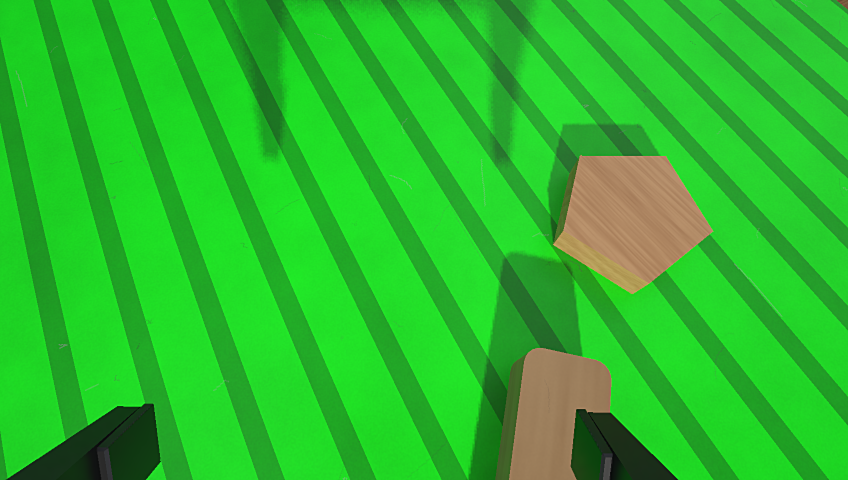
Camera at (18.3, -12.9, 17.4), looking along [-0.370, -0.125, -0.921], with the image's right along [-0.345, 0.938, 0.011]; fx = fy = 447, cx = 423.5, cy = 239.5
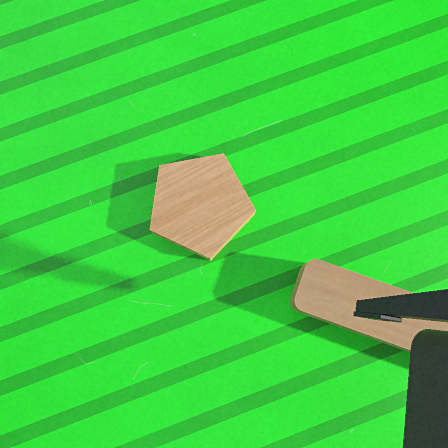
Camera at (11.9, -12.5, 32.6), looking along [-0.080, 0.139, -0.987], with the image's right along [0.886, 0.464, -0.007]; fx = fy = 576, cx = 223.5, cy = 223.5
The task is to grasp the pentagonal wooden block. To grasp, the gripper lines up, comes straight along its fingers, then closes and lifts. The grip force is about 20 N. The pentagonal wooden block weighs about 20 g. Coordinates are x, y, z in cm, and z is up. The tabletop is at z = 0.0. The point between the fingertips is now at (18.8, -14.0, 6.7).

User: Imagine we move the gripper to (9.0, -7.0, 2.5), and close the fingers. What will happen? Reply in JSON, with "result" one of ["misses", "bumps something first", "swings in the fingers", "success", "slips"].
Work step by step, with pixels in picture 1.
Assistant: Open fingertips: (534, 229) and (779, 233)
Their height above the table: 2.5 cm
Way in: clear.
Between the pads: nothing. They close 0.7 cm short of it.
Answer: {"result": "misses"}
